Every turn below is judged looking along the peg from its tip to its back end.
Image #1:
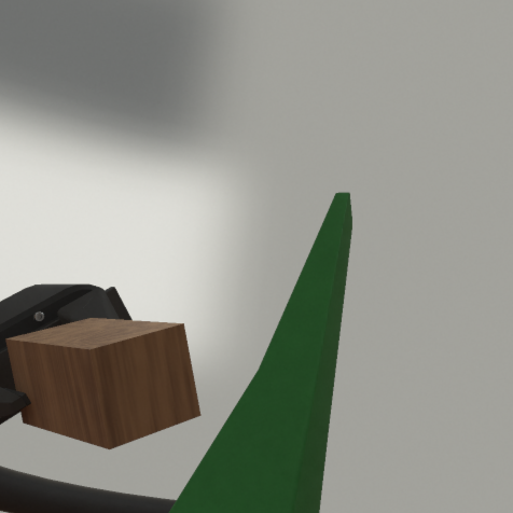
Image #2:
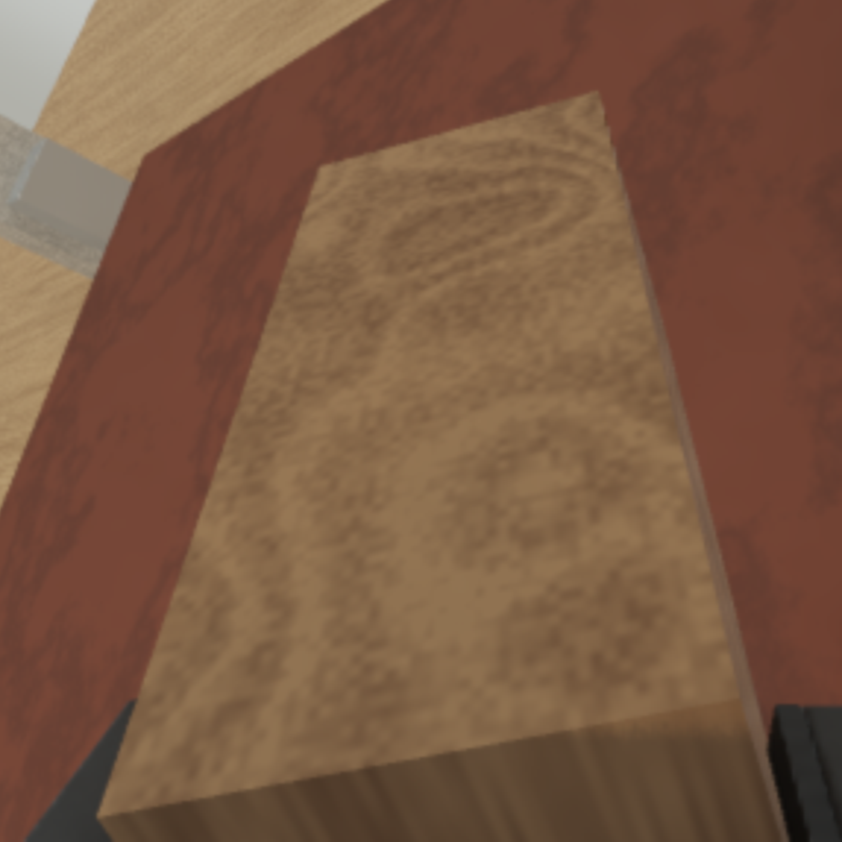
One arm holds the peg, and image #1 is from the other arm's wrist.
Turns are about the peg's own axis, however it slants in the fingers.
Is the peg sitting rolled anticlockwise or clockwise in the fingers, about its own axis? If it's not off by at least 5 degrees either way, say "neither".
Clockwise
